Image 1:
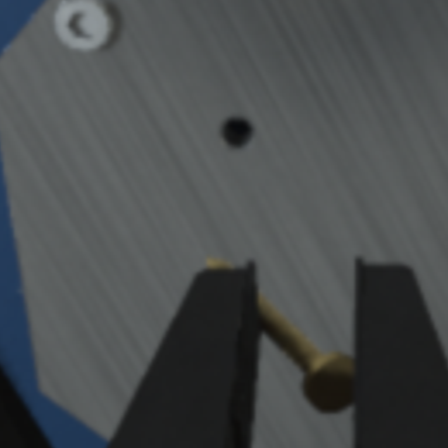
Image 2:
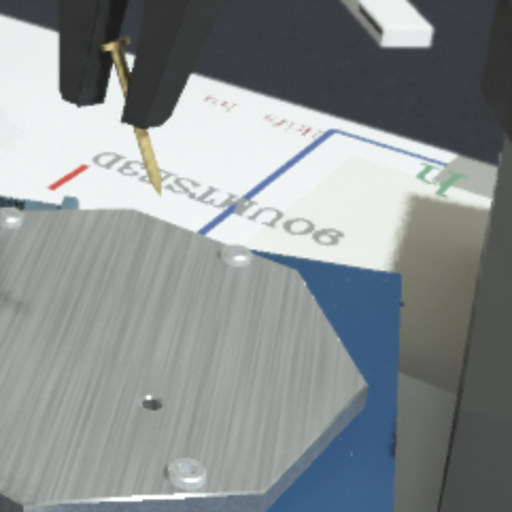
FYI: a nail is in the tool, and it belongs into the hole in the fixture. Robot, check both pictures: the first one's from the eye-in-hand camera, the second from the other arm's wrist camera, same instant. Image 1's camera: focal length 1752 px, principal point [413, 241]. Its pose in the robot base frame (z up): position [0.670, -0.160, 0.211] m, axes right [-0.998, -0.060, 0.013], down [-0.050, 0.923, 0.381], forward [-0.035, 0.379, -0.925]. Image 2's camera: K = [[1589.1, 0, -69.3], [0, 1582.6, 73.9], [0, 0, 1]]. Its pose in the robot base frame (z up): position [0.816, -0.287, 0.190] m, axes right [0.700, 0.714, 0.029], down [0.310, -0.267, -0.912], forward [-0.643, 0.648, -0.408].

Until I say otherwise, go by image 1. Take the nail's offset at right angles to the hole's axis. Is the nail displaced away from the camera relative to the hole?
No

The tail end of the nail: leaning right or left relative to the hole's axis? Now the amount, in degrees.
26.4 degrees right

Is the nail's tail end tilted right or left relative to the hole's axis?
Right
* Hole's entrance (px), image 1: [237, 134]
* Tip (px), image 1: [207, 258]
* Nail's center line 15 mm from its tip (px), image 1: [275, 326]
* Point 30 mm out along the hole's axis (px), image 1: [212, 236]
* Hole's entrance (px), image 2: [151, 402]
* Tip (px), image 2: [160, 196]
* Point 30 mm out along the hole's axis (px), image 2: [167, 253]
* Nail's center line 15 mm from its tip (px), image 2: [134, 108]
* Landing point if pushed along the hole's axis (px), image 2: [139, 407]
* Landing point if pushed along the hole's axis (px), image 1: [243, 111]
